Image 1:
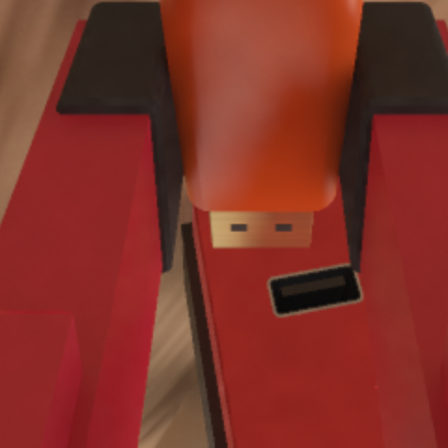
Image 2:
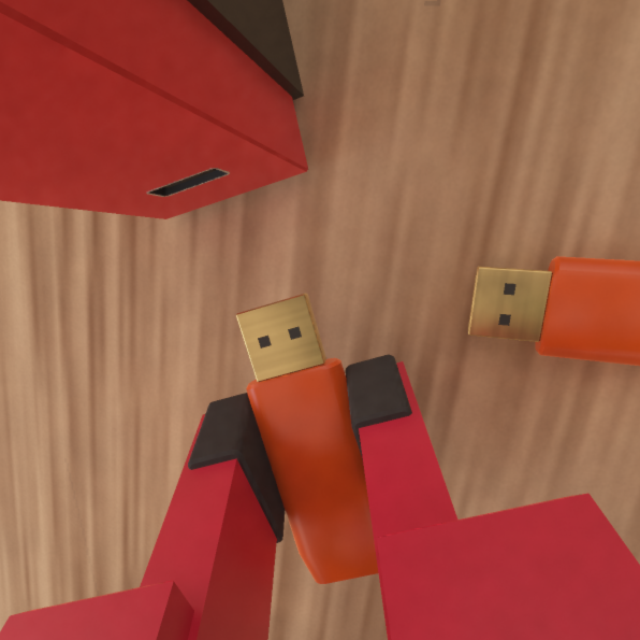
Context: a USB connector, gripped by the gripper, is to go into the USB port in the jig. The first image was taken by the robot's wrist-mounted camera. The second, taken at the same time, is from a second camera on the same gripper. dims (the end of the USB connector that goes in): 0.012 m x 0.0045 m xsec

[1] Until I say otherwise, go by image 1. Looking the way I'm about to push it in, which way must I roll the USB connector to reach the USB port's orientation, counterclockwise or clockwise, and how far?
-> Counterclockwise, 12°.
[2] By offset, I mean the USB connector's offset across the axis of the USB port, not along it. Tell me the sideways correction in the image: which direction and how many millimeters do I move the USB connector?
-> Right, 8 mm
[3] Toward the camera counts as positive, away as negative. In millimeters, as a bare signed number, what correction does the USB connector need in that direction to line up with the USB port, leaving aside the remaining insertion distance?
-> -3
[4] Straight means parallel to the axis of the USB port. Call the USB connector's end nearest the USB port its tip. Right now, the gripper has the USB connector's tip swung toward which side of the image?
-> Right
